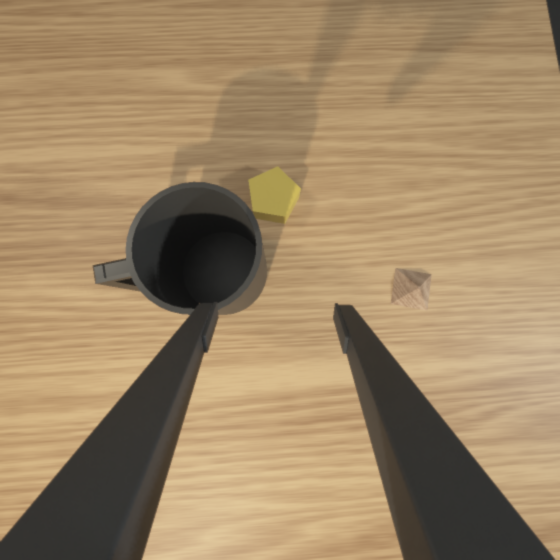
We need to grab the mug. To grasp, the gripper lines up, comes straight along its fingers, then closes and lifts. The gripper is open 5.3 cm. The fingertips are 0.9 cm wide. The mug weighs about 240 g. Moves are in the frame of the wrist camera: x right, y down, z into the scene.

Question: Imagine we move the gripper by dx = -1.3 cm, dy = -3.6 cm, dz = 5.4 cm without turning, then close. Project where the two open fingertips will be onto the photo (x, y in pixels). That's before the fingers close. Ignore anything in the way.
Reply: (216, 245) and (298, 246)

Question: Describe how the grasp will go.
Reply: It's held firmly, and lifts cleanly.

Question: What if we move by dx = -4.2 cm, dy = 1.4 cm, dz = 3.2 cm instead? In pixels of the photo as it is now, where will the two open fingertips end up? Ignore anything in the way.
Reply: (155, 329) and (249, 330)

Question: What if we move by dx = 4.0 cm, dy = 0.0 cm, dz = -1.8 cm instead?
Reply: (308, 314) and (442, 315)

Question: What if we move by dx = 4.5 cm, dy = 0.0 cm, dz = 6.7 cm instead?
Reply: (304, 299) and (380, 300)

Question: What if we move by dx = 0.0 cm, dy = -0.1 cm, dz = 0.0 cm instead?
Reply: (218, 306) and (333, 307)
